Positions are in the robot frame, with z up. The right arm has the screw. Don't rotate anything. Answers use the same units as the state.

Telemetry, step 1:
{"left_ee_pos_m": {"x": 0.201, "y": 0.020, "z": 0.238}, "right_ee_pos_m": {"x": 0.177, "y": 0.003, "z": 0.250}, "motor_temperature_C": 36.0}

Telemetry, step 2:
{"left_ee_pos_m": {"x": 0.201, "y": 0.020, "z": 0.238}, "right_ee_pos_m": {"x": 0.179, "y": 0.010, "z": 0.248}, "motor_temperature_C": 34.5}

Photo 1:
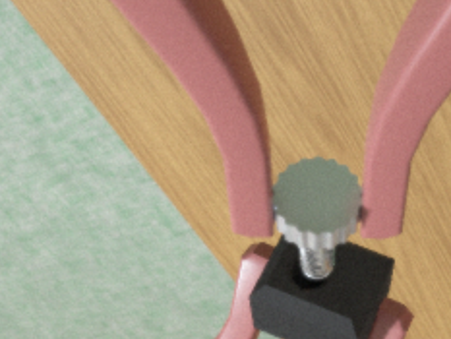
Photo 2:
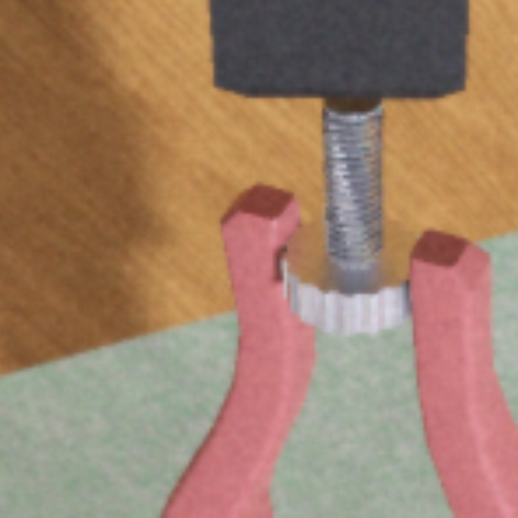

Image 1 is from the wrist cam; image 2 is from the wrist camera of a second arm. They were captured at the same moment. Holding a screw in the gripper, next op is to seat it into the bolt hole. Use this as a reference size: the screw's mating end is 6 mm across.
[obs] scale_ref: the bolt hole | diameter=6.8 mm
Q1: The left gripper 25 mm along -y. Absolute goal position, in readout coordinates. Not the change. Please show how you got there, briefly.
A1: Now at {"x": 0.201, "y": 0.020, "z": 0.238}
Move by {"x": 0.000, "y": -0.025, "z": 0.000}
x: 0.201 + 0.000 = 0.201
y: 0.020 - 0.025 = -0.005
z: 0.238 + 0.000 = 0.238
Answer: {"x": 0.201, "y": -0.005, "z": 0.238}
